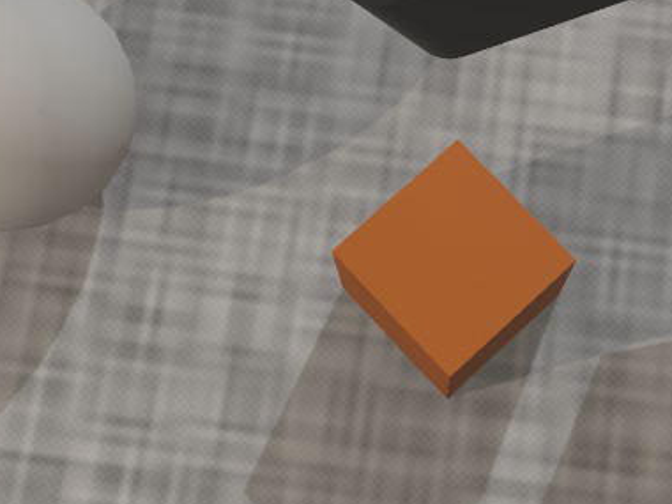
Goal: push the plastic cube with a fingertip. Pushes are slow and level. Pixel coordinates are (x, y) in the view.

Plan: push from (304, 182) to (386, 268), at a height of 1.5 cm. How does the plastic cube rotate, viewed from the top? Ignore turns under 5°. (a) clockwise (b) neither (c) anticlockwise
c
